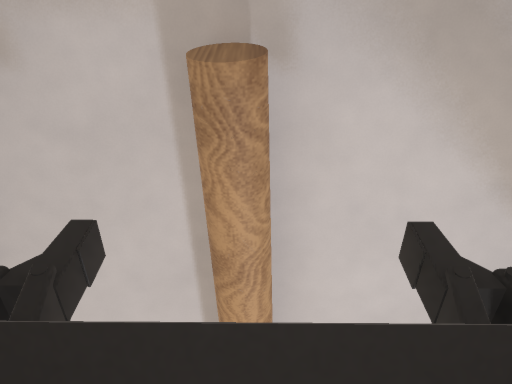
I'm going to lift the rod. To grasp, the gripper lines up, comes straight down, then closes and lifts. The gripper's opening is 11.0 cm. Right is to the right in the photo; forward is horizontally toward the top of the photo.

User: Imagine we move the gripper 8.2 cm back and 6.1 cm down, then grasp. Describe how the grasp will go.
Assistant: It's held firmly, and lifts cleanly.
